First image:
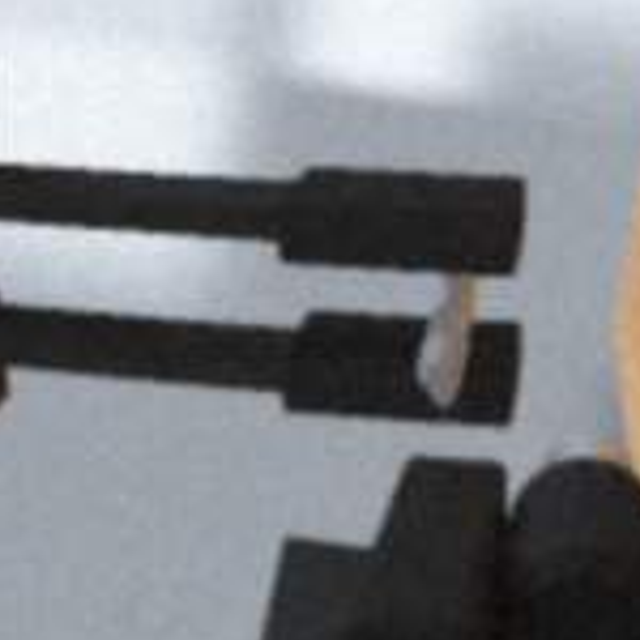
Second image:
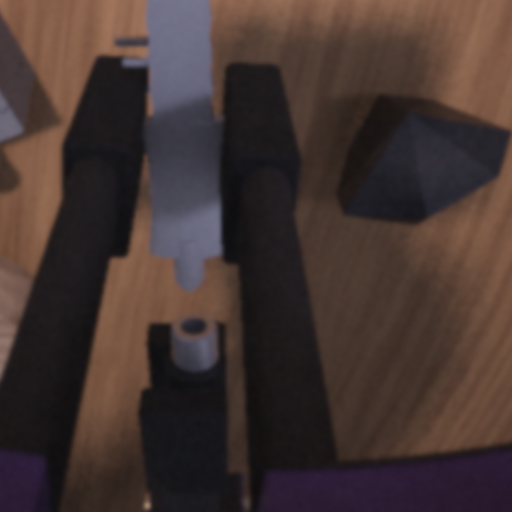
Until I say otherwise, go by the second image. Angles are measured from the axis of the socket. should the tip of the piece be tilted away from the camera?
no

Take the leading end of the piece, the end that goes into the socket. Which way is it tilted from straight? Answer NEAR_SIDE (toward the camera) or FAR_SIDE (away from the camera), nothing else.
FAR_SIDE

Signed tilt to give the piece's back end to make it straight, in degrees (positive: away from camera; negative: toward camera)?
+3°

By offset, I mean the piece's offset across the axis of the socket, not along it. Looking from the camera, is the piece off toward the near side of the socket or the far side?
Near side

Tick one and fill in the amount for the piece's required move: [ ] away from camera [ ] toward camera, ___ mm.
Away from camera, 13.6 mm

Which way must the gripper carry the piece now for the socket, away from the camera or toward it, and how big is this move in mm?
Away from the camera, 13.6 mm.
